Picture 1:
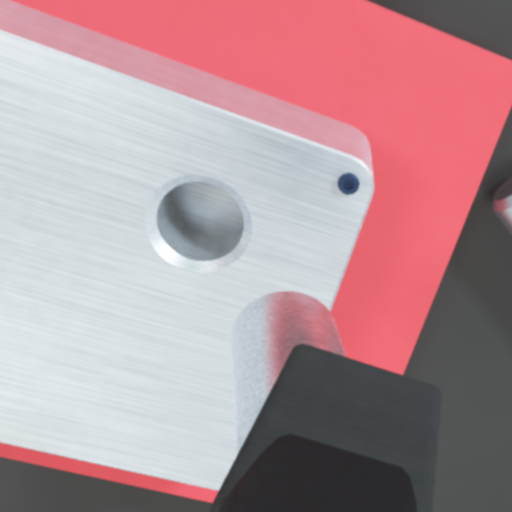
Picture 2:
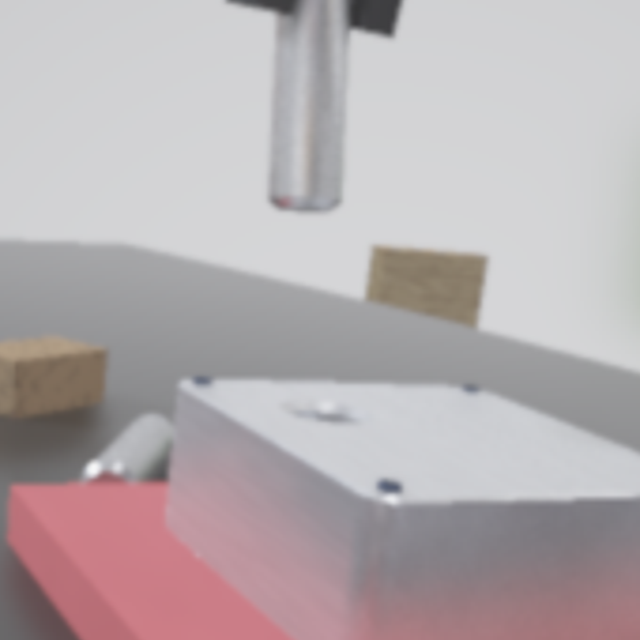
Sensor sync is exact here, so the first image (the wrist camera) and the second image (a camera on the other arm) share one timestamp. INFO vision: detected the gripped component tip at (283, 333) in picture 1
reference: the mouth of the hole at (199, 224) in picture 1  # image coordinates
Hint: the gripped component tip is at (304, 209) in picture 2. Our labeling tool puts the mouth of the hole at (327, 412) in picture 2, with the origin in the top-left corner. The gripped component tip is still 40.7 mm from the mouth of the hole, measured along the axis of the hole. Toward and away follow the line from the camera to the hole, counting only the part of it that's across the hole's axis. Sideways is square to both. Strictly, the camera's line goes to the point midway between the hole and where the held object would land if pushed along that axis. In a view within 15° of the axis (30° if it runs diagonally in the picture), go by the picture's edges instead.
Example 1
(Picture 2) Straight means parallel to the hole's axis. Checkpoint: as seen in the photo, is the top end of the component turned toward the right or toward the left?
left
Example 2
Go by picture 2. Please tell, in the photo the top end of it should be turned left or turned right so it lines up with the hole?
right
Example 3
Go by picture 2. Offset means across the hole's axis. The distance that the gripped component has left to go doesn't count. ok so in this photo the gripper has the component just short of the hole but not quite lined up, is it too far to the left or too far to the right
too far to the left
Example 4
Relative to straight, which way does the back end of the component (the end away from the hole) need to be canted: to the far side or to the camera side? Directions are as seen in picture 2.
Camera side
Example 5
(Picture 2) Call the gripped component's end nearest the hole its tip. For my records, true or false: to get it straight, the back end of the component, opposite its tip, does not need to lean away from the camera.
True
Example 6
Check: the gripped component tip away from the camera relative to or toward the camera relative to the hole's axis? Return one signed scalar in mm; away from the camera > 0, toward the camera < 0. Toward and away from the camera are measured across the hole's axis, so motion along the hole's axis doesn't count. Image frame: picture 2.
17
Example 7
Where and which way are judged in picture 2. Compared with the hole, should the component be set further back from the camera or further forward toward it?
Further forward
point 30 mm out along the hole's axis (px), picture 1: (167, 278)
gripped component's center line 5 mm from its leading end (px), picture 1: (286, 347)
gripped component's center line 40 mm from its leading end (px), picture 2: (312, 32)
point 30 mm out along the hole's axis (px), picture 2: (347, 270)
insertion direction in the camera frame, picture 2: [-0.14, 0.96, 0.26]
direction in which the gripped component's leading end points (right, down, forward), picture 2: [-0.04, 0.99, 0.14]
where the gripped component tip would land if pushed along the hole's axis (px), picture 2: (280, 390)
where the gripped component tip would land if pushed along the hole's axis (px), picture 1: (298, 250)
